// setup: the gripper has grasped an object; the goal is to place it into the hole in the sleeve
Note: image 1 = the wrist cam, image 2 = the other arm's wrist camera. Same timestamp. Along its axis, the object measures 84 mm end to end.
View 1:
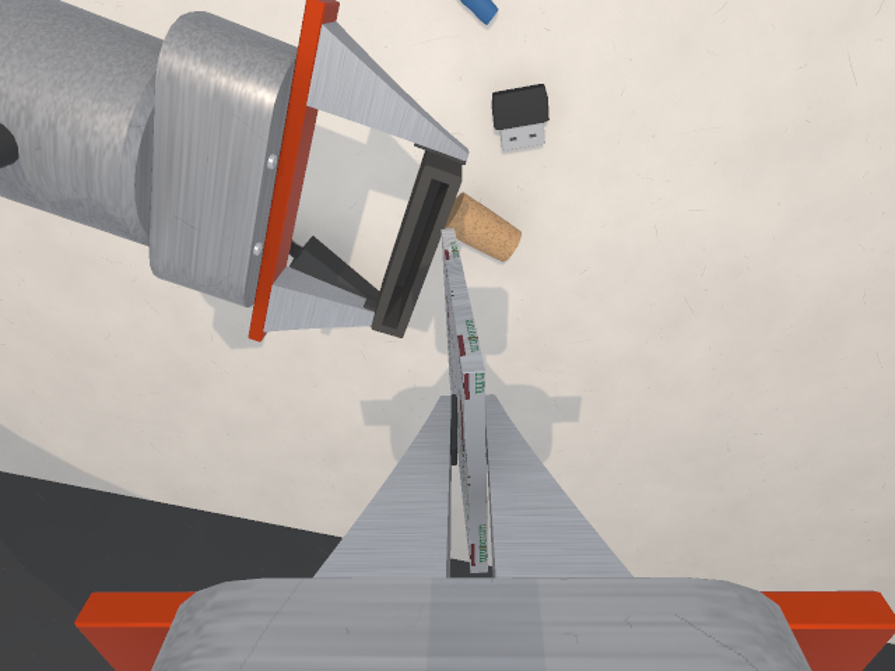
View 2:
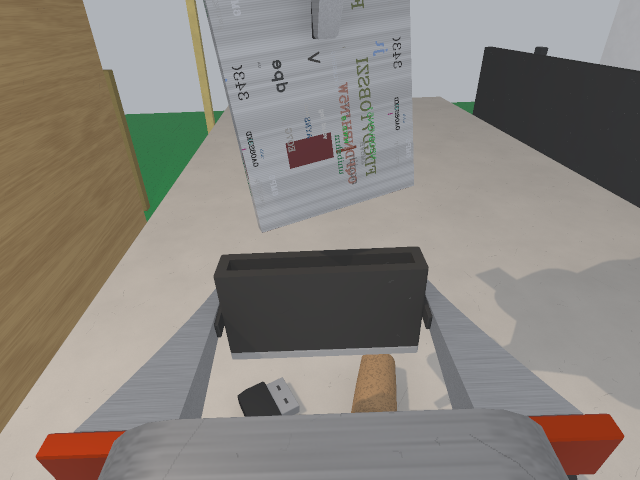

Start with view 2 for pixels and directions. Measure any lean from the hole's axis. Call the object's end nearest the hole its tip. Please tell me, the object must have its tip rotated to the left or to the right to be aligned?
To the left.
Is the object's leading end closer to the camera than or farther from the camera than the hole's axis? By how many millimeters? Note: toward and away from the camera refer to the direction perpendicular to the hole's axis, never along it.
Farther, 18.2 mm
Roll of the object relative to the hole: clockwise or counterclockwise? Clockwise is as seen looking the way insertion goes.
Counterclockwise
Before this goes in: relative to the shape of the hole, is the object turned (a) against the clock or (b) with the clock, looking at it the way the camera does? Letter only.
a
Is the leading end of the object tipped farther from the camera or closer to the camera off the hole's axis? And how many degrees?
Closer, 2°
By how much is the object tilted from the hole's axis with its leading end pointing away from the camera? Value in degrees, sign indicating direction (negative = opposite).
-2
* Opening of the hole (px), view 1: x=412, y=260
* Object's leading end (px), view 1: x=451, y=309
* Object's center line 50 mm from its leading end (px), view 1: x=463, y=392
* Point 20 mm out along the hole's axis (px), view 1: x=408, y=288
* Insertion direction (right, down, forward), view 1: [0.02, -0.56, 0.83]
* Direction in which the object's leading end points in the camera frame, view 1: [-0.05, -0.49, 0.87]
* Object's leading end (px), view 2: x=340, y=206
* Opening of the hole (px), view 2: x=320, y=261
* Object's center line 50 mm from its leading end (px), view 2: x=321, y=53
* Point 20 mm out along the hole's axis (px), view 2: x=317, y=207
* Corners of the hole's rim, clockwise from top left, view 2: x=229, y=259, x=411, y=252, x=415, y=262, x=226, y=270
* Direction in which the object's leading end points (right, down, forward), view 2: [0.14, 0.87, 0.47]
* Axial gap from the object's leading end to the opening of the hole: 11.2 mm
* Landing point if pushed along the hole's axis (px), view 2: x=340, y=232
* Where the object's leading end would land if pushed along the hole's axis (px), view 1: x=451, y=293
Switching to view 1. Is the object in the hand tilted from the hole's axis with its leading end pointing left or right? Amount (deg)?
Left, 4°
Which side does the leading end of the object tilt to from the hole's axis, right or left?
Left
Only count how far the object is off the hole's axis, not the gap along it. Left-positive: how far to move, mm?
15.4 mm
